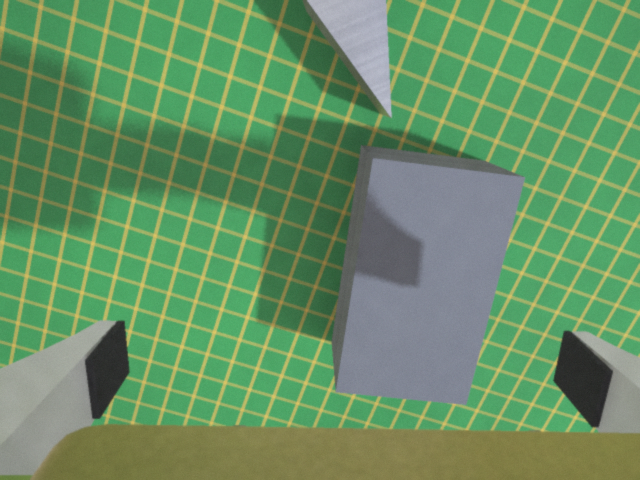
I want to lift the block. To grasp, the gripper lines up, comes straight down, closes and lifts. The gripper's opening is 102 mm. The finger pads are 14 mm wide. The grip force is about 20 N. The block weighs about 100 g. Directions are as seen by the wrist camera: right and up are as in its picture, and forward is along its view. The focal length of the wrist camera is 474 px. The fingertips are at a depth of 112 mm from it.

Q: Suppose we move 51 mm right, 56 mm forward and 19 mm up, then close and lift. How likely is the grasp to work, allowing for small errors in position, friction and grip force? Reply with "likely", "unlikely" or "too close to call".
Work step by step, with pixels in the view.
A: Open fingertips: (336, 258) and (620, 265)
Their height above the table: 9 mm
Way in: clear.
The fingers overlap it by 24 mm from their tips.
Width at the pads: 43 mm
Once gripped, the pads press on it head-on.
Weight: about 100 g
Center of mass: (412, 272), 2 mm horizontally from the middle of where it's gripped
The pads can hold that.
Answer: likely

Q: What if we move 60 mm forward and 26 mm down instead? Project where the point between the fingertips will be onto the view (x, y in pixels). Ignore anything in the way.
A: (336, 384)

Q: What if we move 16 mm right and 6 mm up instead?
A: (414, 324)

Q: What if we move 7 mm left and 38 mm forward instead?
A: (318, 322)

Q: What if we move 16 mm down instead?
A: (345, 416)

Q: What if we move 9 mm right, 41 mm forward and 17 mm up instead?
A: (367, 269)

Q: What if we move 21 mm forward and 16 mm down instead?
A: (341, 391)
